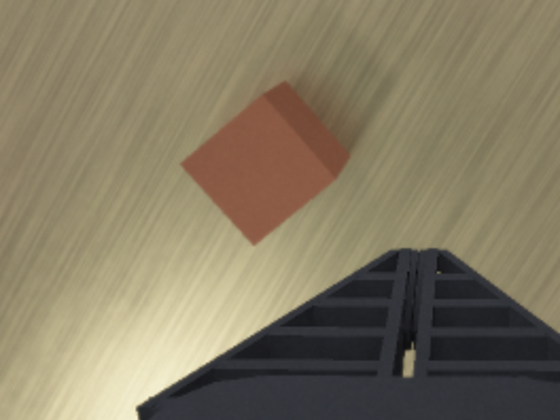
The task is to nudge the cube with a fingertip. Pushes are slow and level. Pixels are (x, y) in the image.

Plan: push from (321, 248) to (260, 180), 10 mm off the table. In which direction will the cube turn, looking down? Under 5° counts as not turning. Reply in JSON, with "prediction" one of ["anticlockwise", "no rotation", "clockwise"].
{"prediction": "clockwise"}
